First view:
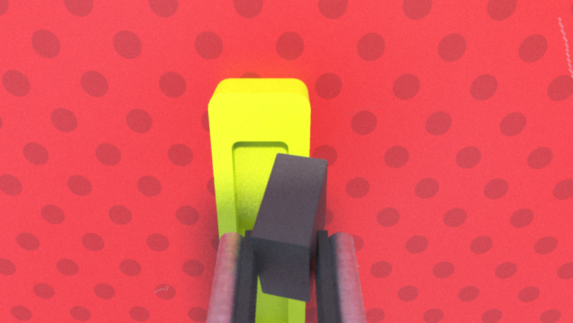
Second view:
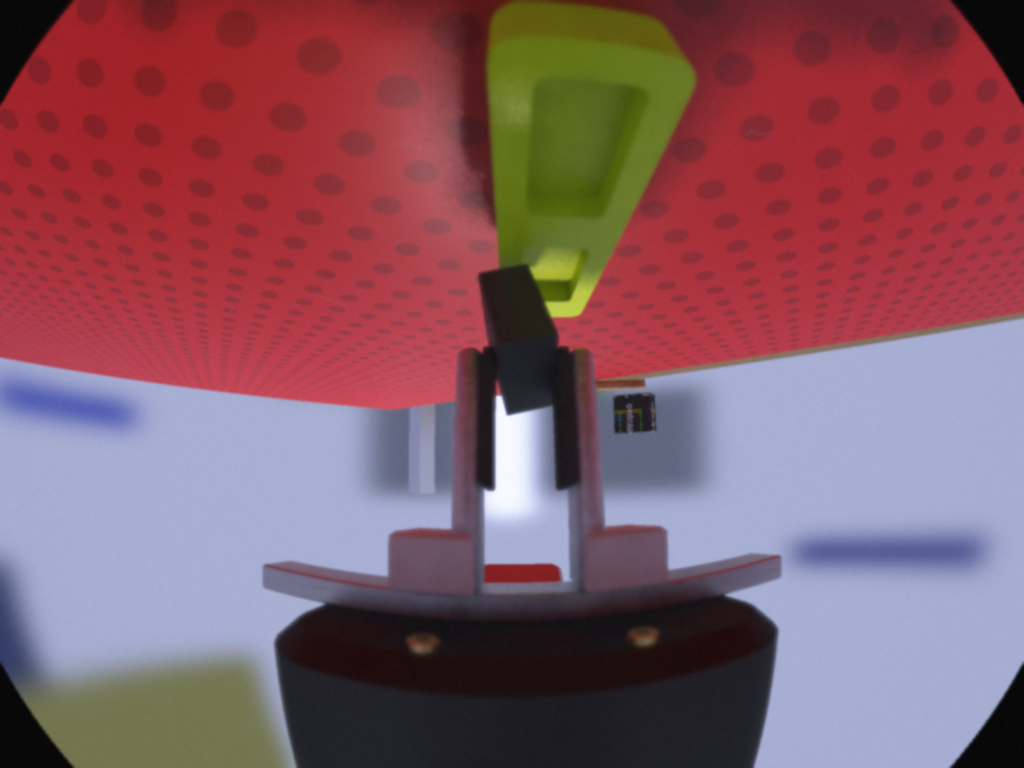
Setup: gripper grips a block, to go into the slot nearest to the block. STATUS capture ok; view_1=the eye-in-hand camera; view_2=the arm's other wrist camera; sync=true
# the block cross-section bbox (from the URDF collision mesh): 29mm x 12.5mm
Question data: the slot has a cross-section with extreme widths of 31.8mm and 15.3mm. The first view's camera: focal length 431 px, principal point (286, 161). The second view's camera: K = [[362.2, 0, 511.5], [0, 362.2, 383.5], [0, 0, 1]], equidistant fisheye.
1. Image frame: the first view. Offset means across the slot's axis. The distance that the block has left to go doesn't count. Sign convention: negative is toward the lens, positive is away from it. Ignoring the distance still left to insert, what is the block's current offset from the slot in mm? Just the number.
-5
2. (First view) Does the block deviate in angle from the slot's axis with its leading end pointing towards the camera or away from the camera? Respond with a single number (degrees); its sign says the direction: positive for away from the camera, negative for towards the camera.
-25
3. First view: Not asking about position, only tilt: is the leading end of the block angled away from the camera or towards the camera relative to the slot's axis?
Towards
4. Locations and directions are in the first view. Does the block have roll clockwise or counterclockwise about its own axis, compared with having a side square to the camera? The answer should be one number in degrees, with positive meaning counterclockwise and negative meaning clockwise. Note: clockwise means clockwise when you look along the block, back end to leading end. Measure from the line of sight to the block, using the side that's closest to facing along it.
9
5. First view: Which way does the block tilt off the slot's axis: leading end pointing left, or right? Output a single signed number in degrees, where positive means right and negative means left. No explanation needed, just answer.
12
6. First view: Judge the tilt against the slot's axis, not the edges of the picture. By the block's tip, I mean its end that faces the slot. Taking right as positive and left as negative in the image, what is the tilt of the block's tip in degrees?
12°
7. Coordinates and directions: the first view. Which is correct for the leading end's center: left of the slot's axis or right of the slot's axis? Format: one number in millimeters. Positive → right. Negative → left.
11
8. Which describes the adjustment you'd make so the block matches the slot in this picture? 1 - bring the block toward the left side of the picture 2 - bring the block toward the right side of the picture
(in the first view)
1
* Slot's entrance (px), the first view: (261, 193)
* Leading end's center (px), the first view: (302, 191)
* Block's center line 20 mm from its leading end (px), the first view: (285, 260)
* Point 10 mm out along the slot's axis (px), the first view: (259, 212)
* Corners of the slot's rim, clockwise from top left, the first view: (230, 141), (288, 141), (288, 239), (237, 239)
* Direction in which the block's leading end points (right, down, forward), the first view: [0.22, -0.76, 0.61]
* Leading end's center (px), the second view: (506, 310)
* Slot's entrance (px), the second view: (550, 278)
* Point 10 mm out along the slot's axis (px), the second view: (551, 314)
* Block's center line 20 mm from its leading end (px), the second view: (525, 369)
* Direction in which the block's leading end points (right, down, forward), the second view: [-0.23, -0.81, 0.54]
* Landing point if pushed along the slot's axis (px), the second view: (506, 286)
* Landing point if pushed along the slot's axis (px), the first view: (302, 178)
